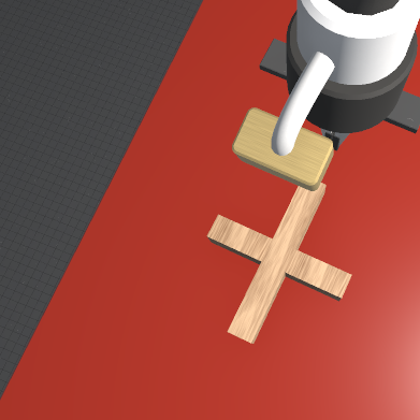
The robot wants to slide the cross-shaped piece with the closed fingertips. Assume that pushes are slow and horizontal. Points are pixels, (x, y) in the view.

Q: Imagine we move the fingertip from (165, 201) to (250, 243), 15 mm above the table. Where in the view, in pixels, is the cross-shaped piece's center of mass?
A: (279, 258)

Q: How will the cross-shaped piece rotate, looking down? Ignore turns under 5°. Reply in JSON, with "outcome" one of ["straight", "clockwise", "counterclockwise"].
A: {"outcome": "straight"}
